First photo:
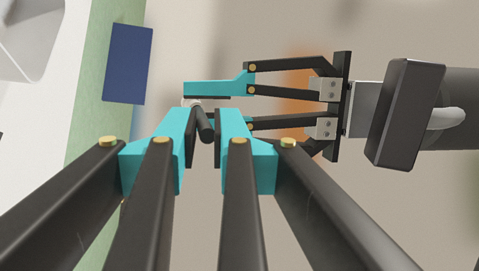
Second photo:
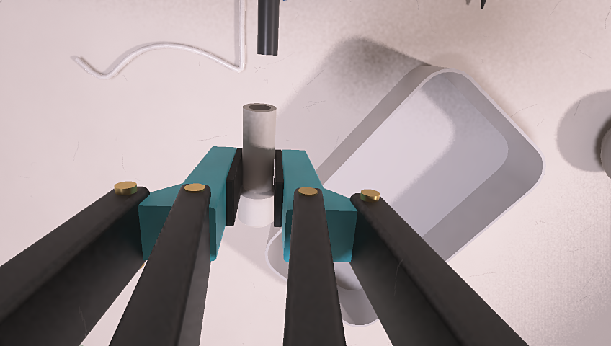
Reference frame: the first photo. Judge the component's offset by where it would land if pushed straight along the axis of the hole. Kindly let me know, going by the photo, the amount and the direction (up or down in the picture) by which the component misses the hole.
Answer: Up, 2.0 mm
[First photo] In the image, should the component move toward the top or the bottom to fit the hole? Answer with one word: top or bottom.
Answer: bottom
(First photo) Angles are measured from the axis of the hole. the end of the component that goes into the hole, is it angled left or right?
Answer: right
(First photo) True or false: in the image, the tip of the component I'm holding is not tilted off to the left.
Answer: True
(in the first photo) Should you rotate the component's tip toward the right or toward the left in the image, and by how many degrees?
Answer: Toward the left, 4°
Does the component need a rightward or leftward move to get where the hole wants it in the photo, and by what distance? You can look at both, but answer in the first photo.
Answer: Rightward, 1.6 mm
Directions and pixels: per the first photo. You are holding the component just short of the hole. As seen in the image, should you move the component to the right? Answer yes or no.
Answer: Yes
